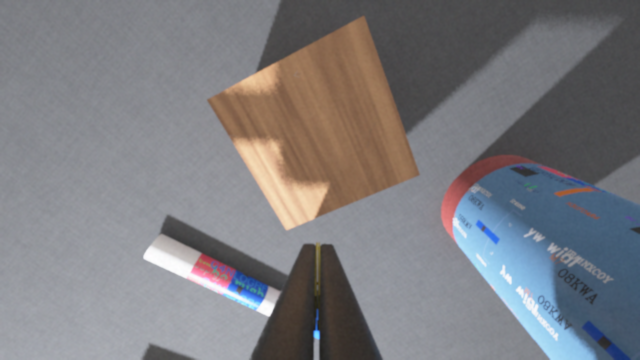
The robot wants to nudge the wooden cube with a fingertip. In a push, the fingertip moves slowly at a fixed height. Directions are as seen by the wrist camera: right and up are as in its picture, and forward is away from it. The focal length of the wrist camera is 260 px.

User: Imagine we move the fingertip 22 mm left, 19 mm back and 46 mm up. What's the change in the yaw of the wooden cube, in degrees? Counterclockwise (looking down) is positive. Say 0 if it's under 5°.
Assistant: -48

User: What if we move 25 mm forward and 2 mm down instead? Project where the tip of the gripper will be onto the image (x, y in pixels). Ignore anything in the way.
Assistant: [318, 248]

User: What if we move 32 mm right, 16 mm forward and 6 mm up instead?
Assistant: [381, 236]
